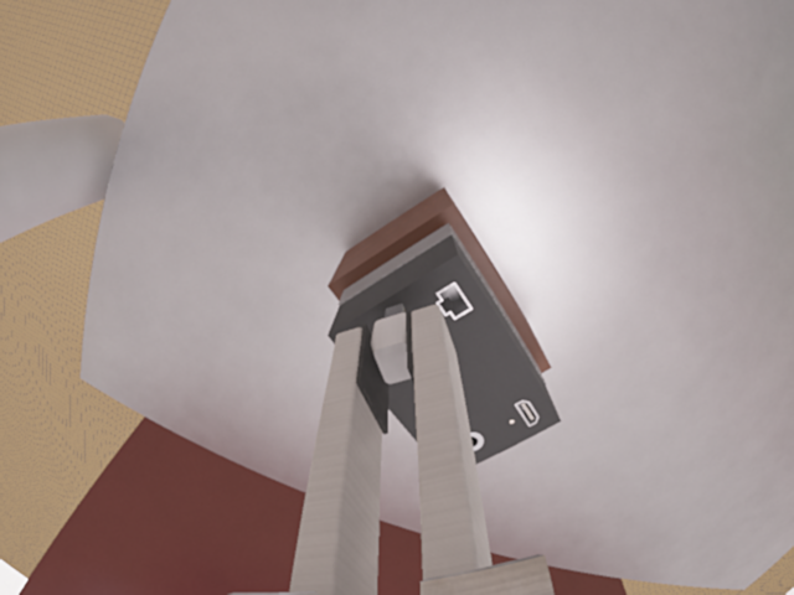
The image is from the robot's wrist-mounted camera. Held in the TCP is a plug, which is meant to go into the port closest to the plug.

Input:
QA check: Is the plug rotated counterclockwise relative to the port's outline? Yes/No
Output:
No
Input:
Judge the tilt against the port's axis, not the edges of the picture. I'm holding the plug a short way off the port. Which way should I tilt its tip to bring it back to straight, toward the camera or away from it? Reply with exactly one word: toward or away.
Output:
toward
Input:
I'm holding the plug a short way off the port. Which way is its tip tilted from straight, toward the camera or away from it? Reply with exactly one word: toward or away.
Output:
away
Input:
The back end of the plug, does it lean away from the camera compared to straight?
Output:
No
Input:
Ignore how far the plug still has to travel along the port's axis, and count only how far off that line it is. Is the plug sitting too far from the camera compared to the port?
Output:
Yes
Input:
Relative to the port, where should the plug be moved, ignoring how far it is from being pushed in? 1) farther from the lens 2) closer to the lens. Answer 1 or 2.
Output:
2
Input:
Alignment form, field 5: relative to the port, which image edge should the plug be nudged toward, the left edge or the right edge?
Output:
Right edge
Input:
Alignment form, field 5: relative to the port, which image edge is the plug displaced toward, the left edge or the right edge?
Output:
Left edge
